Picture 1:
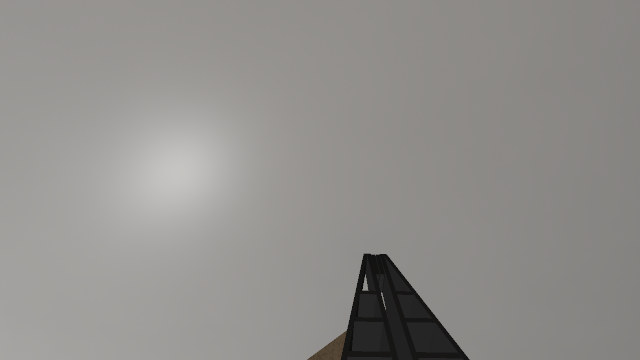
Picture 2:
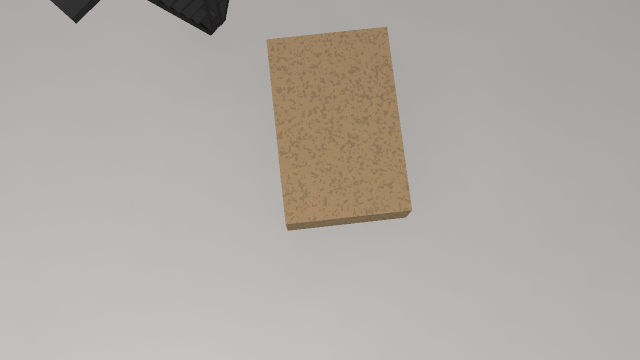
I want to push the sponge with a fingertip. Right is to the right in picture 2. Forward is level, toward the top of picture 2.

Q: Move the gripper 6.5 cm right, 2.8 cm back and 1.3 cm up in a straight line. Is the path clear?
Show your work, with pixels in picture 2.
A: Path of the gripper's tip: (210, 21) to (333, 63)
Height above the table: 0.6 cm to 1.9 cm
After 3.2 cm, a finger hits the sponge at (267, 40).
Answer: No
